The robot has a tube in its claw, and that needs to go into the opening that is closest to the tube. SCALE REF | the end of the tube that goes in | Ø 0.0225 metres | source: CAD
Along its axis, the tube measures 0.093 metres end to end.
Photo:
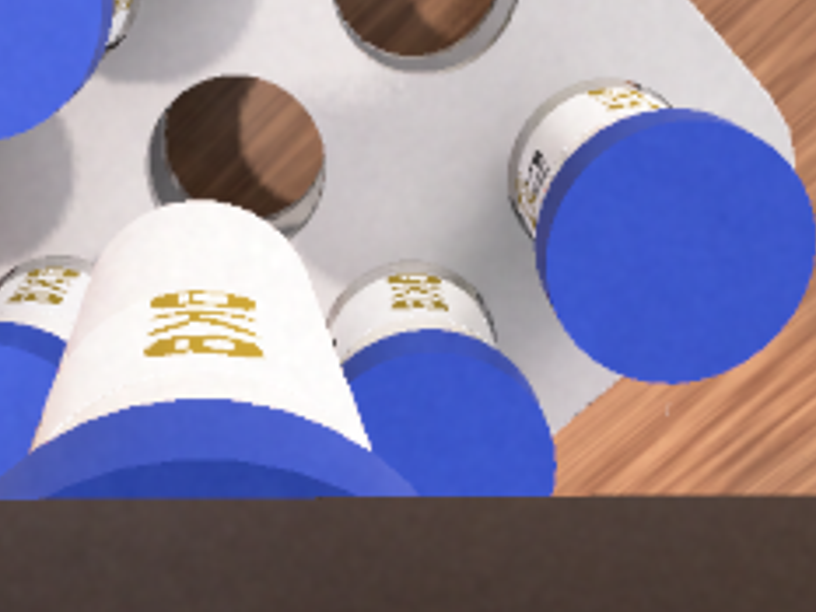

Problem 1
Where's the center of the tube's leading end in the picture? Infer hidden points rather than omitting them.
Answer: (199, 316)
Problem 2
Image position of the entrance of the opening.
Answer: (235, 168)
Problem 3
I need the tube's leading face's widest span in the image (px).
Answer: 206
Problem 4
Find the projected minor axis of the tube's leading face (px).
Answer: 203
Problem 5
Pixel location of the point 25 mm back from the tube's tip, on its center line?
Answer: (199, 377)
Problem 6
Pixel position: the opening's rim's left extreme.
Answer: (145, 167)
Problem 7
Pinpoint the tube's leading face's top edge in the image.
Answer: (198, 211)
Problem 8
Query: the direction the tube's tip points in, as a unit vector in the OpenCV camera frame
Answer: [-0.02, -0.35, 0.94]
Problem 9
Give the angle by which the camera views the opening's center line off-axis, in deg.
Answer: 9
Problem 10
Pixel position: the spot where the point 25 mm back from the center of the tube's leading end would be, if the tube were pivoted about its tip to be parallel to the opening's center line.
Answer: (177, 389)
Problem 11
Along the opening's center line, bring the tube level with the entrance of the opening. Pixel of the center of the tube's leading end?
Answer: (233, 200)
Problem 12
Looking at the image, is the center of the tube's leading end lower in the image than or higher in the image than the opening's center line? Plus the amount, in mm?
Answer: 4 mm lower
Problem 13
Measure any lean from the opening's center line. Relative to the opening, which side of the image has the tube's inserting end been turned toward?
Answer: Left
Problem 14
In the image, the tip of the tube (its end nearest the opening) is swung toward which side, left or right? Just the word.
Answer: left
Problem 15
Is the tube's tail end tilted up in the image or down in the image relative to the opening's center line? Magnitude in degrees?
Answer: 2° up
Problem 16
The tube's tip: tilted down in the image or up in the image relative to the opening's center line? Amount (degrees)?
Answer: 2° down
